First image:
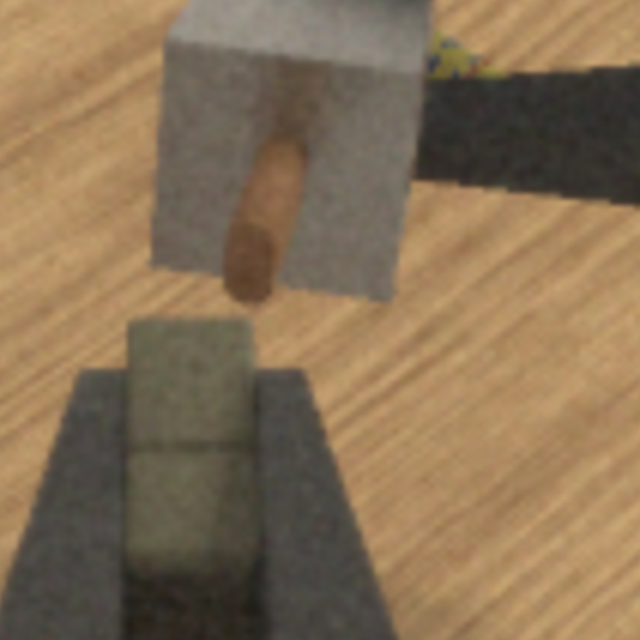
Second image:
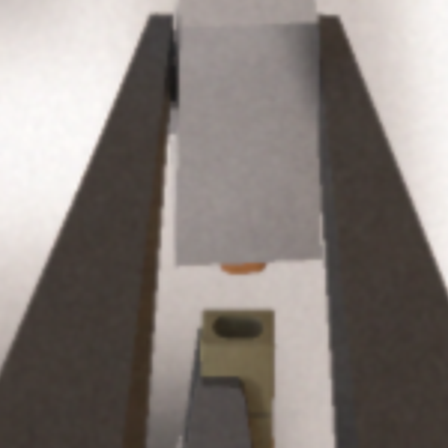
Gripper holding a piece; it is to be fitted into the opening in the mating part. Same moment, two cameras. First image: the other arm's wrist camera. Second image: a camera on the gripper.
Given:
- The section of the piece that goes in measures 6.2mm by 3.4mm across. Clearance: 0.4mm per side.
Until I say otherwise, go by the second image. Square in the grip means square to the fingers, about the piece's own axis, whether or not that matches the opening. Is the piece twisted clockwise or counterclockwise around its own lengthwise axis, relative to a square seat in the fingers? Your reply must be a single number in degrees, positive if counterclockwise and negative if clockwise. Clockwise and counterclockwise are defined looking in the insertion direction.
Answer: 4
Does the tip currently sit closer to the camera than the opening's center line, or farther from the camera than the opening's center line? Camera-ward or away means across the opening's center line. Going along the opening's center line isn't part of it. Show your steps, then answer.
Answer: The second image: tip at (243, 263), opening at (238, 326)
The first image: tip at (249, 264), opening at (191, 388)
Let g be the gap along the axis, d the offset away from the second image's camera, and s the offset to the right in the second image
s ≈ 0.6 mm
In the second image it looks 7.8 mm out along the axis: 0.68 g + 0.74 d = 7.8
In the first image it looks 3.7 mm across the axis (right is positive): -1.0 d = 3.7
Solving: g = 15.5 mm, d = -3.7 mm
Final answer: Closer
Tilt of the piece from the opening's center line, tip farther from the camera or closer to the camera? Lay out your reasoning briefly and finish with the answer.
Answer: If it were straight, the piece would be seen about 45° from end-on
It's seen about 34° from end-on
Its rear end leans 45 - 34 = 11° closer to the camera, so its tip points farther from the camera
Final answer: Farther
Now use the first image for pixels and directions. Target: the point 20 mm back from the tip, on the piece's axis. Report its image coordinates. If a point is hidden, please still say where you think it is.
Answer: (298, 122)
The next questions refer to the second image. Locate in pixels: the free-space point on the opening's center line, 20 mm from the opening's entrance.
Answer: (239, 218)
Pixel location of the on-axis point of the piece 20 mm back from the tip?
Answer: (244, 166)
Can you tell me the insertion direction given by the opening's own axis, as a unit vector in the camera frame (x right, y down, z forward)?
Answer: [0.01, 0.83, 0.56]
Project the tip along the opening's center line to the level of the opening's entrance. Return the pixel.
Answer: (242, 347)
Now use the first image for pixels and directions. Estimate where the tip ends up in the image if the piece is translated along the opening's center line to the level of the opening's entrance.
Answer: (254, 397)
